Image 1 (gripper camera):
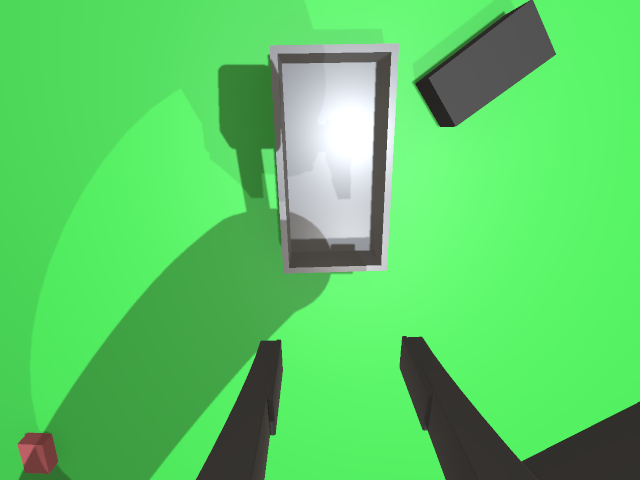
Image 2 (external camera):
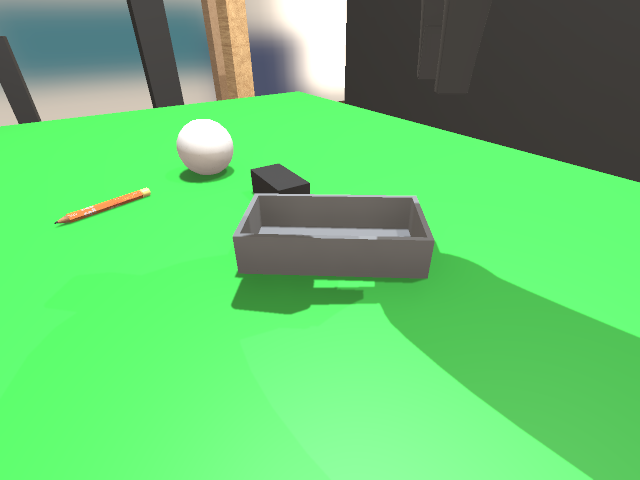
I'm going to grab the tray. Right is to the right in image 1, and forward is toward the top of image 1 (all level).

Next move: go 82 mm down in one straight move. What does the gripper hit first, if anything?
Nothing
